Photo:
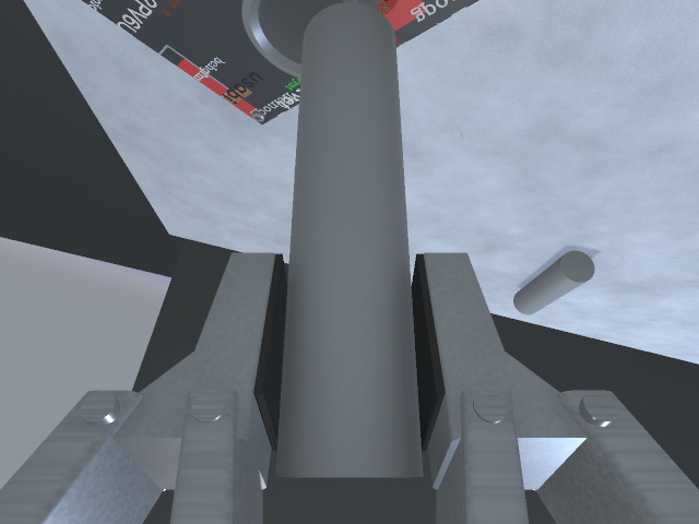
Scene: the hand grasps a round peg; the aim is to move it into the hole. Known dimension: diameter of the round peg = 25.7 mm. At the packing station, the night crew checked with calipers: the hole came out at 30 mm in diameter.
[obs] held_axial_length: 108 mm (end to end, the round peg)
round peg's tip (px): (349, 46)
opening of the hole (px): (307, 34)
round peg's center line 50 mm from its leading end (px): (349, 198)
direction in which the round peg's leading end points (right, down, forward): [0.00, -0.91, 0.42]
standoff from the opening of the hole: 4.6 mm
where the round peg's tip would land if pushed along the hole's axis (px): (352, 33)
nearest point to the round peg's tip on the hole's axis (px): (303, 46)
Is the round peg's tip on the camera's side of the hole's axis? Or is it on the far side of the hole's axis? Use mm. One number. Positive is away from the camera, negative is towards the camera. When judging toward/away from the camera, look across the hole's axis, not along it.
-6.3
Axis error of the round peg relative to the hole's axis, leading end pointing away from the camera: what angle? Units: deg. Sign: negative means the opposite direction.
8
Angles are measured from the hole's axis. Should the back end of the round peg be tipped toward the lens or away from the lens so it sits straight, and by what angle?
Away from the lens, 8°
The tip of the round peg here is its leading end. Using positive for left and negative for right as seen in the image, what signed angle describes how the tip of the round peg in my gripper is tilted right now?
10°
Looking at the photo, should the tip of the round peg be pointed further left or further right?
It should be pointed further right.
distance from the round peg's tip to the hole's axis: 13.8 mm
